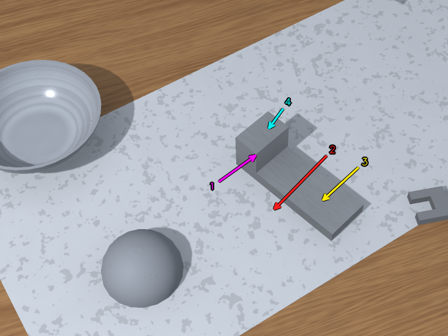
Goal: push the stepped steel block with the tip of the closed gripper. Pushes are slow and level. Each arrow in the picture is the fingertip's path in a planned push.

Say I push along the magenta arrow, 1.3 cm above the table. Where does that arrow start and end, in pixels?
From (219, 181) to (255, 155)

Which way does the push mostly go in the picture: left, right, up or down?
right

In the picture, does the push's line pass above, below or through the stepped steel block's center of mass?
Above it

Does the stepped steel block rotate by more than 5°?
Yes.
